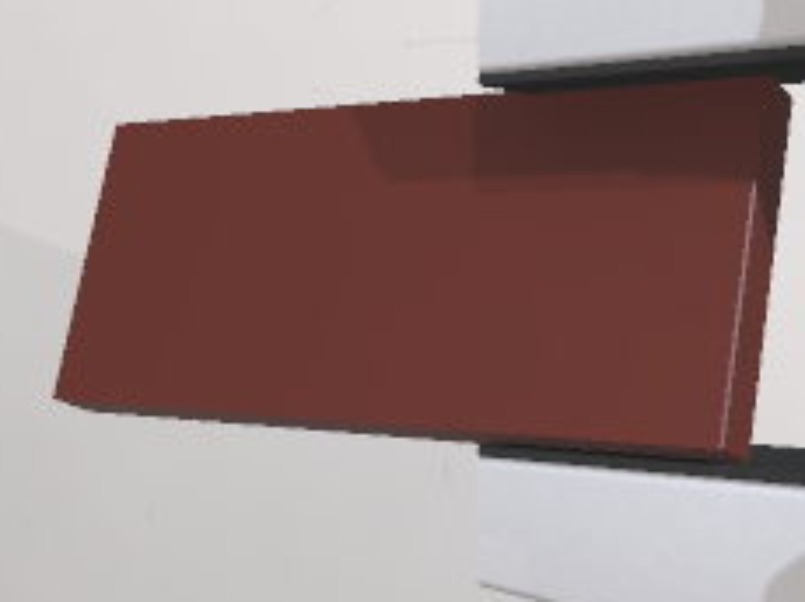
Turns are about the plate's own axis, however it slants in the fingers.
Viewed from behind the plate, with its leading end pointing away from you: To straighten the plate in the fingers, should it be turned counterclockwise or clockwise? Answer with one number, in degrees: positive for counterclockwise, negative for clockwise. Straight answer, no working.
18
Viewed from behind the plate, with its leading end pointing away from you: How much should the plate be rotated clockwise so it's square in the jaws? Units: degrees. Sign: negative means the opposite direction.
-18
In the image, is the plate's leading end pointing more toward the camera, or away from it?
Away
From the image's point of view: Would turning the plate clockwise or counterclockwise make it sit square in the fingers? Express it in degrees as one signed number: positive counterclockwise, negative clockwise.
18
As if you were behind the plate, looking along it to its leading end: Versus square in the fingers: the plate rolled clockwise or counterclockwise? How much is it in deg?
18 deg clockwise
